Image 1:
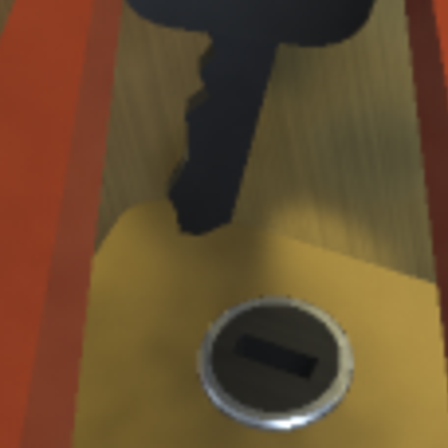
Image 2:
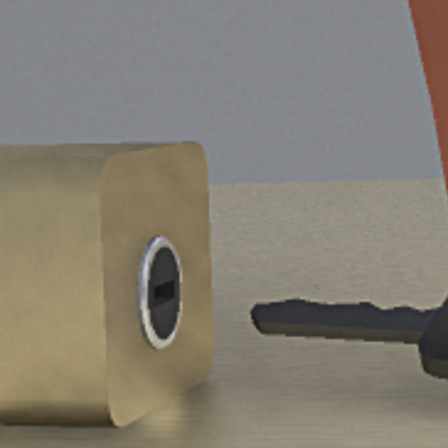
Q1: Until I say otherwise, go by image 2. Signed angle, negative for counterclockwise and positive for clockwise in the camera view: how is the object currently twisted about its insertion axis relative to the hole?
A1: -23°
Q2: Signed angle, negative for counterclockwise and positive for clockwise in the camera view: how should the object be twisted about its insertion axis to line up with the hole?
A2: 23°
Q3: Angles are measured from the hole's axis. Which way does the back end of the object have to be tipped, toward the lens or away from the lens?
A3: Away from the lens
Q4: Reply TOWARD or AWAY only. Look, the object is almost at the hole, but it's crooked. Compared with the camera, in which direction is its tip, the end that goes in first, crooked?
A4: AWAY
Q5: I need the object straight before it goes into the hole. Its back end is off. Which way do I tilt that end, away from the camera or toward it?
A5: Away from the camera.
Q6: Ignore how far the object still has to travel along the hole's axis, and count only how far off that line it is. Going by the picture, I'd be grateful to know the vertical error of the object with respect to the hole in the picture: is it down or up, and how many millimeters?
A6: Down, 3.2 mm
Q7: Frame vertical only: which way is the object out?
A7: Toward the bottom
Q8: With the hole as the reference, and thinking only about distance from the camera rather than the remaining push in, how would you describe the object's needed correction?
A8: Closer to the camera
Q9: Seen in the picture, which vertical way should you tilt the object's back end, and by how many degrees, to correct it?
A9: Up, 3°
